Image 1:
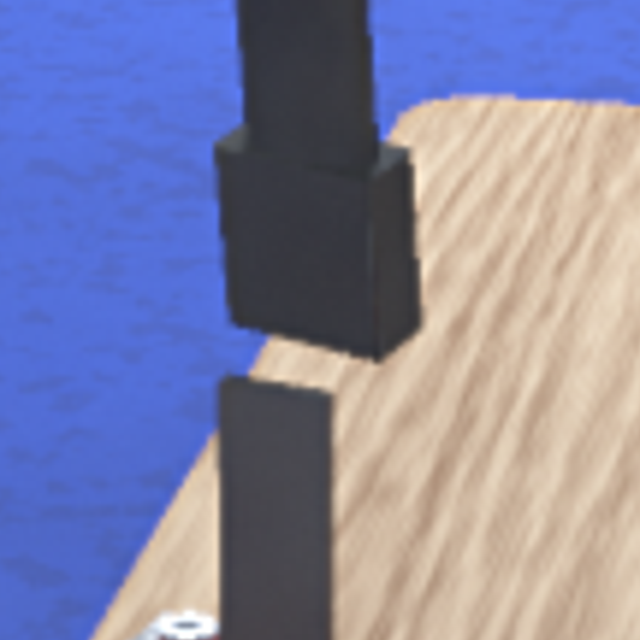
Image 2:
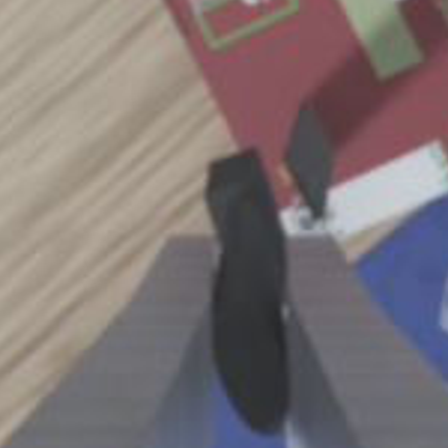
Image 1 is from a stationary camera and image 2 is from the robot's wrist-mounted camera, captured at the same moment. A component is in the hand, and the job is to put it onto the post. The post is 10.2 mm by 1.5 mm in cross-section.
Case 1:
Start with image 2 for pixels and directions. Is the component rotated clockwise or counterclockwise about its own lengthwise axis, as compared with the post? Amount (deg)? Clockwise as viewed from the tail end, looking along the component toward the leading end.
Clockwise, 8.0°
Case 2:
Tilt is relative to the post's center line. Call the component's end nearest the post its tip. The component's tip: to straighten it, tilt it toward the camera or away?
Toward, by 6.3°.
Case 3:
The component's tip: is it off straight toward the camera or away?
Away, by 6.3°.
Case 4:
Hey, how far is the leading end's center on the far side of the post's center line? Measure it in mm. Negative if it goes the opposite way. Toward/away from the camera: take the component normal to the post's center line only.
3.9
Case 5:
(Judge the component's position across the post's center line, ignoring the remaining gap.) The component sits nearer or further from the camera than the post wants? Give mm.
Further, 3.9 mm.
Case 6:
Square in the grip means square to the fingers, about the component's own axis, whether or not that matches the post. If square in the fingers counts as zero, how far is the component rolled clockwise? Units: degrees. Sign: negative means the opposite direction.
-18.7
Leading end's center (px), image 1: [325, 328]
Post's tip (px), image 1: [274, 382]
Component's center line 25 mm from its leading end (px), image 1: [306, 63]
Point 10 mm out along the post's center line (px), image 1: [274, 271]
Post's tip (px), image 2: [302, 188]
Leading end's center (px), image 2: [250, 207]
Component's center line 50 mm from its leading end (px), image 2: [250, 363]
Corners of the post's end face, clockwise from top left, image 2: [281, 158], [291, 153], [324, 219], [314, 223]
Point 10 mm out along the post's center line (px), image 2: [296, 214]
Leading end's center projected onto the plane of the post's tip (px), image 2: [253, 200]
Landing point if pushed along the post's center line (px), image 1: [325, 358]
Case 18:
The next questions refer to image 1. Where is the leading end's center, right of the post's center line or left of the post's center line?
Right
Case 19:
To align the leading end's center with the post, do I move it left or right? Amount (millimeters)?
Left, 4.3 mm
